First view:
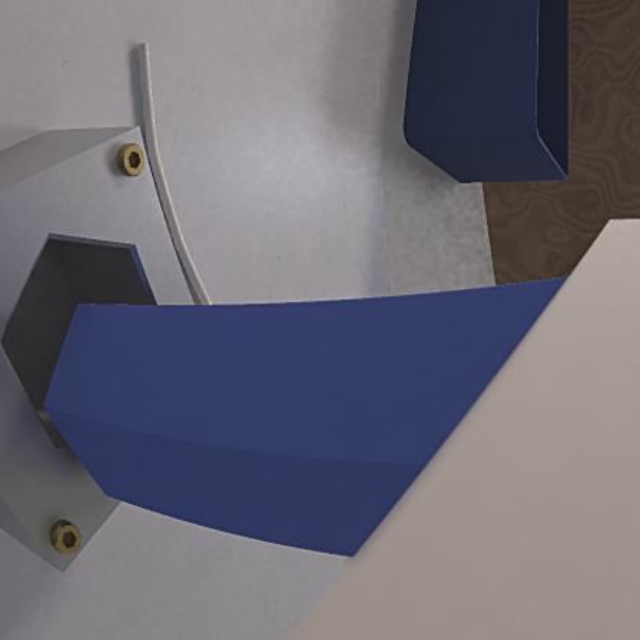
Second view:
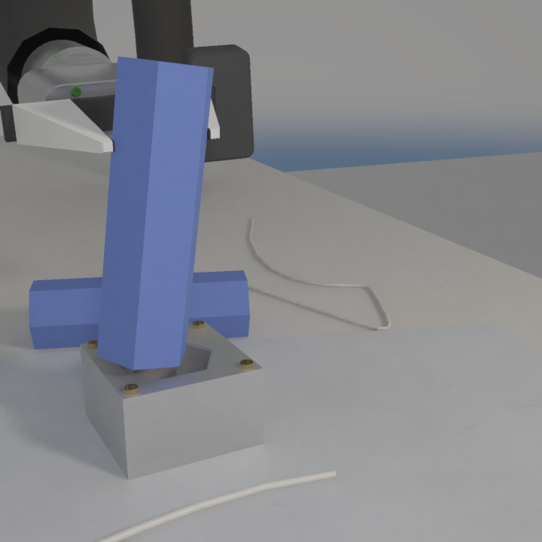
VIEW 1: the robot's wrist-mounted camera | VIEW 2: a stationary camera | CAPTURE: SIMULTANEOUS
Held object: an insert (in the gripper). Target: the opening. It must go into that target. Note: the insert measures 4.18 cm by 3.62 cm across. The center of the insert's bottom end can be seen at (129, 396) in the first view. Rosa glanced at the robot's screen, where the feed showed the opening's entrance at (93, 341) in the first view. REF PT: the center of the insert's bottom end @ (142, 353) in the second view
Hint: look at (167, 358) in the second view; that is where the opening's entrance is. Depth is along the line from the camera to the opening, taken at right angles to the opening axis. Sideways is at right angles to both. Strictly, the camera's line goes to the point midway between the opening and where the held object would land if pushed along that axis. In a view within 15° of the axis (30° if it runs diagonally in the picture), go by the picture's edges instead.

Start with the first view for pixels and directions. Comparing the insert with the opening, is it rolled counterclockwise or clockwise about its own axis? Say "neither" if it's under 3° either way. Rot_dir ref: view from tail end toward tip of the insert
neither

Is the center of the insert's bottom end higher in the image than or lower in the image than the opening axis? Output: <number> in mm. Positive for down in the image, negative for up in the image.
8.3

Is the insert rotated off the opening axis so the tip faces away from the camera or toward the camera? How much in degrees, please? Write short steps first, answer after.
Tip at (129, 396)
50 mm back along its center line: (327, 418)
If it were straight, that would be at (342, 450)
The difference has a component of 15.0 px toward the camera
At about 3.21 px/mm, that's 15.0 / 3.21 = 4.7 mm
Its tail end leans asin(4.7 / 50) = 5° that way, so its tip points away from the camera
Final answer: away, 5°

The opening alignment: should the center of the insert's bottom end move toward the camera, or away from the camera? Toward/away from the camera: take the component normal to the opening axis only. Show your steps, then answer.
The first view: tip at (129, 396), opening at (93, 341)
The second view: tip at (142, 353), opening at (167, 358)
Let g be the gap along the axis, d the offset away from the first view's camera, and s the offset downward in the first view
s ≈ 8.3 mm
In the first view it looks 9.0 mm out along the axis: 0.62 g + 0.79 d - 0.04 s = 9.0
In the second view it looks 3.0 mm out along the axis: 0.92 g - 0.35 d + 0.19 s = 3.0
Solving: g = 4.7 mm, d = 8.2 mm
Final answer: toward
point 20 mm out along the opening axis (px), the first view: (159, 360)
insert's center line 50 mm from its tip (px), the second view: (151, 245)
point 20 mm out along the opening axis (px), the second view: (165, 317)
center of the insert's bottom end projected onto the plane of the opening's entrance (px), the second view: (143, 362)
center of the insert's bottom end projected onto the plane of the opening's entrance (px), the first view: (115, 391)

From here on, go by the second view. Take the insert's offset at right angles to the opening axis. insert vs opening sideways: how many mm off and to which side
11.2 mm, left

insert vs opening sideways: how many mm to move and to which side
11.2 mm, right

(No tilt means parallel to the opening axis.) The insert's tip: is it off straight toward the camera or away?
Toward, by 2°.
